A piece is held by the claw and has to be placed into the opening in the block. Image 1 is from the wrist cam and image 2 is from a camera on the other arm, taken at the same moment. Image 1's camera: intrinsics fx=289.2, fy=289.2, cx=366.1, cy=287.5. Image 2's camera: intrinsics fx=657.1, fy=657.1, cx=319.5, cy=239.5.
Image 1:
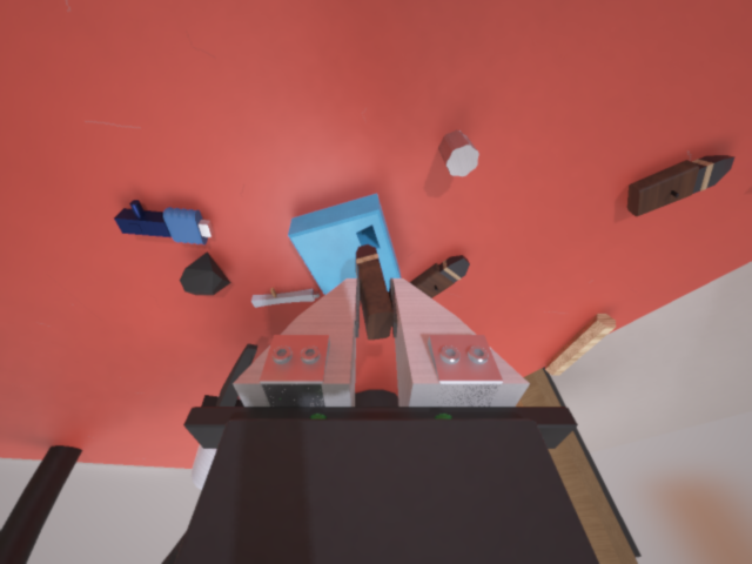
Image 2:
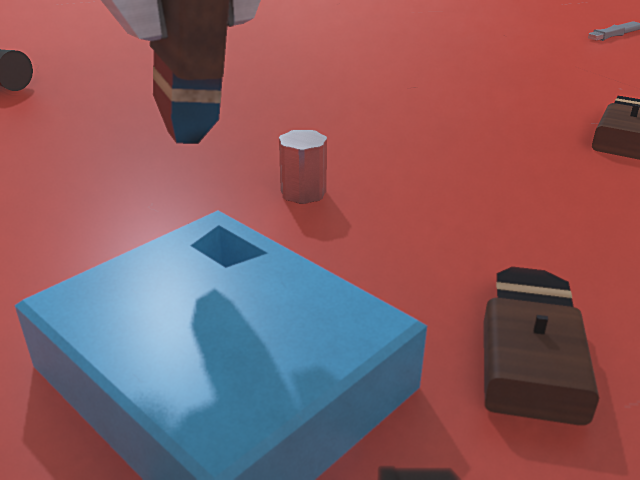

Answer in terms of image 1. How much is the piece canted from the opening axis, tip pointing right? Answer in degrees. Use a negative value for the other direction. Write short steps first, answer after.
Tip at [362, 250]
30 mm back along its center line: [372, 294]
If it were straight, that would be at [365, 291]
The difference has a component of 7.6 px right
At about 2.13 px/mm, that's 7.6 / 2.13 = 3.6 mm
Its back end leans asin(3.6 / 30) = 7° that way, so its tip points left
Answer: -7
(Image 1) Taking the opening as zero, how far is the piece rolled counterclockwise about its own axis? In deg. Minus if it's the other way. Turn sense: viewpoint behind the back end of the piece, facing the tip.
-17
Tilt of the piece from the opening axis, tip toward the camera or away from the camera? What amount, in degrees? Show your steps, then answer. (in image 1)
If it were straight, the piece would be seen about 40° from end-on
It's seen about 46° from end-on
Its back end leans 46 - 40 = 6° away from the camera, so its tip points toward the camera
Answer: 6° toward
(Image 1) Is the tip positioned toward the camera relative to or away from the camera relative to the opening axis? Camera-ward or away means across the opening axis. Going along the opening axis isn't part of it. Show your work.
Image 1: tip at [362, 250], opening at [367, 239]
Image 2: tip at [182, 136], opening at [225, 247]
Let g be the gap along the axis, d the offset away from image 1's camera, and s the offset to the right in image 1
s ≈ -3.3 mm
In image 1 it looks 5.6 mm out along the axis: 0.61 g + 0.79 d + 0.01 s = 5.6
In image 2 it looks 27.5 mm out along the axis: 0.84 g - 0.5 d + 0.21 s = 27.5
Solving: g = 25.9 mm, d = -12.9 mm
Answer: toward
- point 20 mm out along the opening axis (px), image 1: [369, 260]
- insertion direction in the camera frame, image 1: [-0.04, -0.73, 0.68]
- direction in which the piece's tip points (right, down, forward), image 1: [-0.16, -0.78, 0.60]
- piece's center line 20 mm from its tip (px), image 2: [185, 56]
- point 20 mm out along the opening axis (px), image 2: [219, 176]
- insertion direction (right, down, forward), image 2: [-0.01, 0.84, 0.54]
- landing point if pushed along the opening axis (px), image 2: [192, 228]
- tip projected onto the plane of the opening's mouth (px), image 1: [361, 222]
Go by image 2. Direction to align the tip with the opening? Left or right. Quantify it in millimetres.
7.7 mm right
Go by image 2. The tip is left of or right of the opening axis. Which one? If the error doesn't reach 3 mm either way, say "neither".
left
